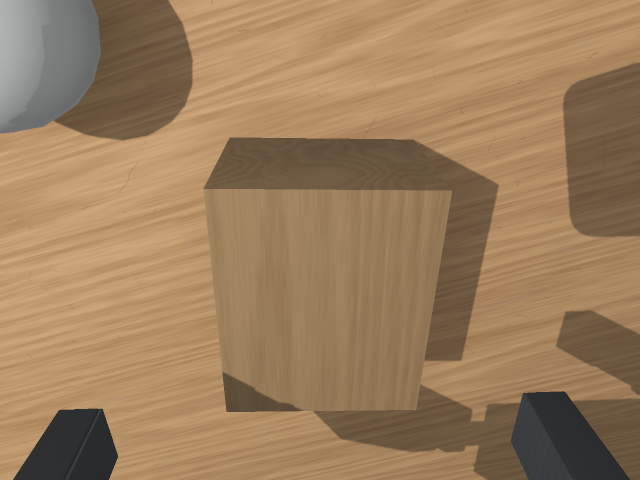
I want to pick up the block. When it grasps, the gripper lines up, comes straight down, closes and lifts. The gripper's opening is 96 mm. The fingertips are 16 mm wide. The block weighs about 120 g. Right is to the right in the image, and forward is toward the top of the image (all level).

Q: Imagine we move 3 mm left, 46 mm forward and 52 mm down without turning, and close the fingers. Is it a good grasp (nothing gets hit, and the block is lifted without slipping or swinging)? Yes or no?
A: Yes
